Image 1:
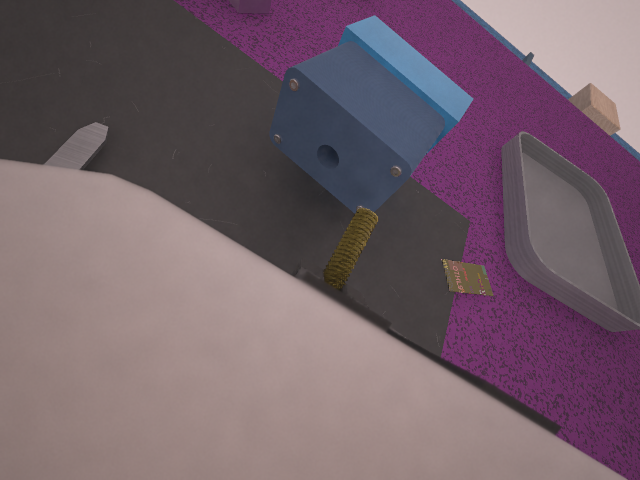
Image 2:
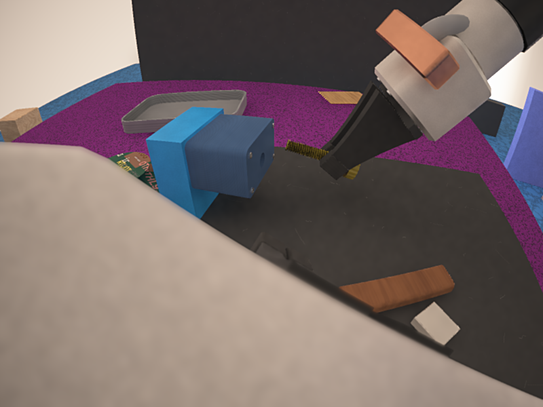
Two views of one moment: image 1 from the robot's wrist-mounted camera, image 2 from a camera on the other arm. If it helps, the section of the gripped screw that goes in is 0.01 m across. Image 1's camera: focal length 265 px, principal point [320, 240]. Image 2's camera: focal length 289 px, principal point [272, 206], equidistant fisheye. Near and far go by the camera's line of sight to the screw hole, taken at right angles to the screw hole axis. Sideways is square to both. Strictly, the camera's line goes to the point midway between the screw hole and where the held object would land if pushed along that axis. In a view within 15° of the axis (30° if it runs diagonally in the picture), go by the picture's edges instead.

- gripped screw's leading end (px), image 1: [367, 214]
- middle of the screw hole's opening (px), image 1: [327, 157]
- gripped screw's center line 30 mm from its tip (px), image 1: [333, 278]
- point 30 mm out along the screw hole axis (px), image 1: [285, 194]
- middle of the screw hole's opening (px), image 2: [262, 159]
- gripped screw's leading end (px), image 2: [286, 144]
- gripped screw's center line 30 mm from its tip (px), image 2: [321, 155]
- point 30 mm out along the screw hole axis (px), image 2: [302, 165]
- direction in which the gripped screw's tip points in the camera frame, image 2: [-0.96, -0.26, -0.06]
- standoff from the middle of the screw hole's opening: 11.0 mm
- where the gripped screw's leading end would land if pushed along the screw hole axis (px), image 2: [273, 143]
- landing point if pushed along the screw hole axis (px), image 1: [378, 200]

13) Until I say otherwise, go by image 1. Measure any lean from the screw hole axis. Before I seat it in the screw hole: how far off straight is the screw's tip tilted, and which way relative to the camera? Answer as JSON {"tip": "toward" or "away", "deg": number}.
{"tip": "toward", "deg": 14}

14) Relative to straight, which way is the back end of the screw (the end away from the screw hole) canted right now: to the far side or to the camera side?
Far side

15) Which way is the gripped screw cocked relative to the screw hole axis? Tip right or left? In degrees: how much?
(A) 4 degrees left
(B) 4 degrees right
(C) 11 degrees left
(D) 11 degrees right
C

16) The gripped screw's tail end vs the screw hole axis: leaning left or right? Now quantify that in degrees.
right, 11 degrees

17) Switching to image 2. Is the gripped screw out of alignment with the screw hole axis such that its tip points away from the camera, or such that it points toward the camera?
toward

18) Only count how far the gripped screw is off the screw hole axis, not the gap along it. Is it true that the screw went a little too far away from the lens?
Yes
